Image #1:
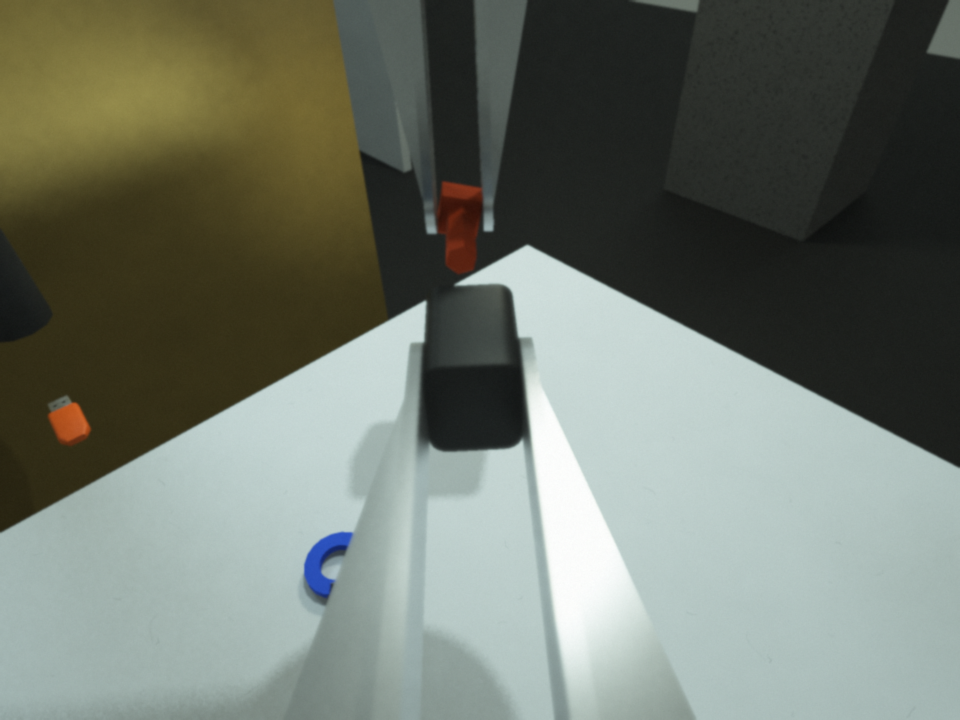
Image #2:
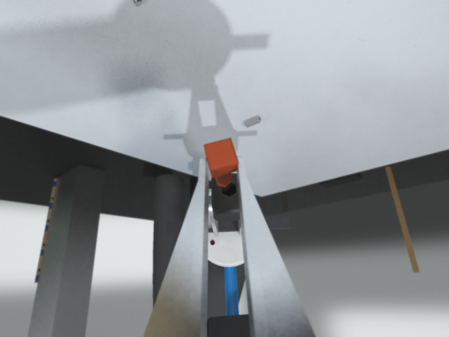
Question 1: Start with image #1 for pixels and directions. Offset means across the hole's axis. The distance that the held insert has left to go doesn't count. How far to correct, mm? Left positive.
-3 mm

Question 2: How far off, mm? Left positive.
3 mm

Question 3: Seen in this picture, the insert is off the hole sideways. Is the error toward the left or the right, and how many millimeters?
Toward the left, 3 mm

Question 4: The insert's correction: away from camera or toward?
Away from the camera.

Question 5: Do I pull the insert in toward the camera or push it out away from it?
Push it out away from the camera, 3 mm.
